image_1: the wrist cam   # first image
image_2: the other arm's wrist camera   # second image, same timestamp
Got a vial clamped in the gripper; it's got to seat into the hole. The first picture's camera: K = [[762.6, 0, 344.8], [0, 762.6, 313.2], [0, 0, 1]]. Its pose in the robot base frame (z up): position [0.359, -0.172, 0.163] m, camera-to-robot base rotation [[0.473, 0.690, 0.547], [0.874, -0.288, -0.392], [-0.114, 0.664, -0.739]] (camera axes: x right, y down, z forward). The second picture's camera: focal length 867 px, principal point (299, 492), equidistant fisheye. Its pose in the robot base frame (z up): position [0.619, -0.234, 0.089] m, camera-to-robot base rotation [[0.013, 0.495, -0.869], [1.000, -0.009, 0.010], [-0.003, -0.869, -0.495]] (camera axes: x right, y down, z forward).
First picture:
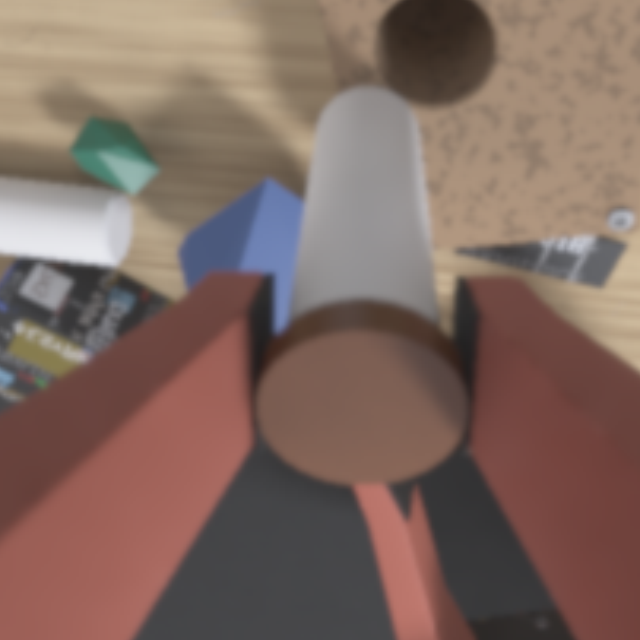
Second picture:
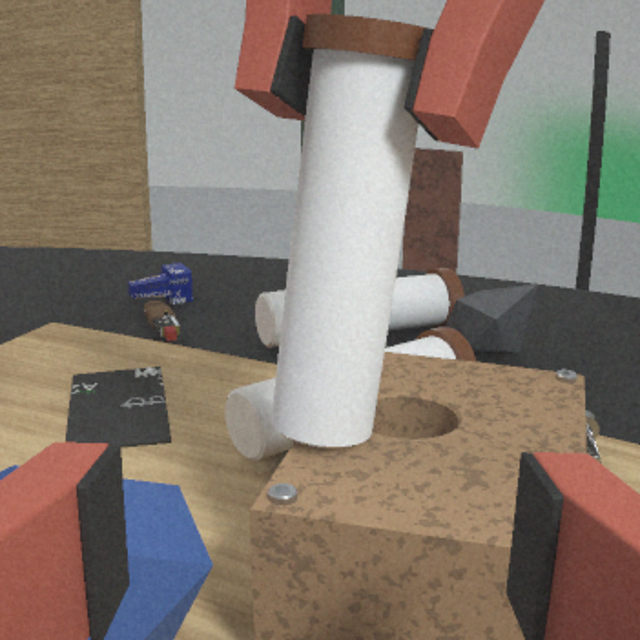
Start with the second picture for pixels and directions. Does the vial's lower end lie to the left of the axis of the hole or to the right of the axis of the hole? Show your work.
Tip at (321, 429), hole at (406, 414)
Gap along the axis ≈ 1.5 mm
Pushed straight in, it lands at (320, 434)
Its miss has a component of 85.0 px to the left
Scale that way ≈ 4.04 px/mm
Offset = 85.0 / 4.04 = 21.0 mm
Answer: left

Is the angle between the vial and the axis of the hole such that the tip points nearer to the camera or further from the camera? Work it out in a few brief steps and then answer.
If it were straight, the vial would be seen about 65° from end-on
It's seen about 68° from end-on
Its back end leans 68 - 65 = 3° further from the camera, so its tip points nearer to the camera
Answer: nearer

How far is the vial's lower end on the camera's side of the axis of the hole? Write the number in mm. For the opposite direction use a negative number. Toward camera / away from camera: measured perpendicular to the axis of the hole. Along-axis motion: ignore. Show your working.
The second picture: tip at (321, 429), hole at (406, 414)
The first picture: tip at (367, 135), hole at (433, 50)
Let g be the gap along the axis, d the offset away from the second picture's camera, and s the offset to the right in the second picture
s ≈ -21.0 mm
In the second picture it looks -4.7 mm out along the axis: 0.91 g + 0.41 d + 0.02 s = -4.7
In the first picture it looks 19.6 mm out along the axis: 0.39 g - 0.85 d - 0.35 s = 19.6
Solving: g = 1.5 mm, d = -13.7 mm
Answer: +13.7

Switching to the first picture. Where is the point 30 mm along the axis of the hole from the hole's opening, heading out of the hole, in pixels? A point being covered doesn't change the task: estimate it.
(429, 114)

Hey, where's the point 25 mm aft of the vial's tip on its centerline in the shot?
(366, 183)

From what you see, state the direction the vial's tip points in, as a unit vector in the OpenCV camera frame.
[0.03, -0.59, 0.80]

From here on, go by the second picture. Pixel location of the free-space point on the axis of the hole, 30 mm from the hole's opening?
(412, 301)

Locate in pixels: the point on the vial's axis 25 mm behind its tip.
(334, 329)

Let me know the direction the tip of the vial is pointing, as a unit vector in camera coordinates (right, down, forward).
[-0.11, 0.89, 0.45]

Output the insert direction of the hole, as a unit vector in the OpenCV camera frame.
[0.00, 0.87, 0.49]

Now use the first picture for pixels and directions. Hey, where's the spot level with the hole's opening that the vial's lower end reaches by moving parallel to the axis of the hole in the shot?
(368, 132)

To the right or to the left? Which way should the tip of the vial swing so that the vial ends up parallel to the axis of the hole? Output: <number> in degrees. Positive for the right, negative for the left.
+4
